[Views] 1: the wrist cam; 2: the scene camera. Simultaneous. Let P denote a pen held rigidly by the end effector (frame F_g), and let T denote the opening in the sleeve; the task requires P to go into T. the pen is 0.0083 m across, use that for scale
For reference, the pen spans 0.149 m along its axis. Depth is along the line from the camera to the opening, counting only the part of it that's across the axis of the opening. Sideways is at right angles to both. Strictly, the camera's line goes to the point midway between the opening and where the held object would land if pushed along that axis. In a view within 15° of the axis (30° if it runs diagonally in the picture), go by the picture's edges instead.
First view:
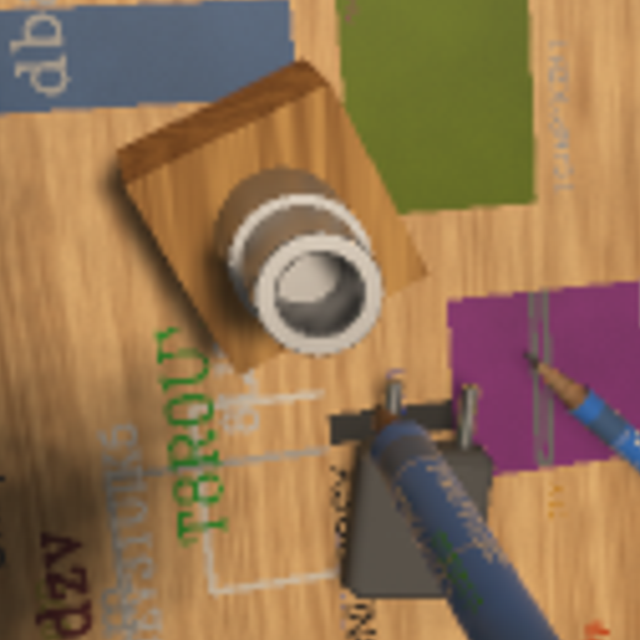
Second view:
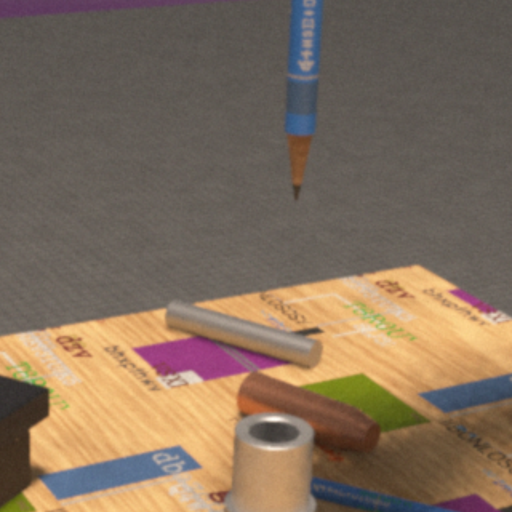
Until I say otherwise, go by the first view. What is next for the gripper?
It's lined up and straight, so guide it straight in.
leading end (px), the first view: (376, 406)
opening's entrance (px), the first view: (320, 295)
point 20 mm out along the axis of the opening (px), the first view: (337, 323)
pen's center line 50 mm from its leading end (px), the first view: (450, 533)
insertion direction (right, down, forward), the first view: [-0.36, -0.29, 0.89]
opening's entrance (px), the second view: (274, 429)
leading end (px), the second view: (296, 200)
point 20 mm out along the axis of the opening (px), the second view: (277, 368)
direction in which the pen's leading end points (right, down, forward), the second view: [-0.03, 0.90, 0.44]
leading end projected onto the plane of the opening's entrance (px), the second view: (282, 430)
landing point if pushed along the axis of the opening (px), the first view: (308, 287)
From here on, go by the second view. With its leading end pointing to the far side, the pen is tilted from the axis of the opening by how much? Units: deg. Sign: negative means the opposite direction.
0
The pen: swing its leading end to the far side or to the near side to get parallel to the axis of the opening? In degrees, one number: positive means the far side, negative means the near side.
0
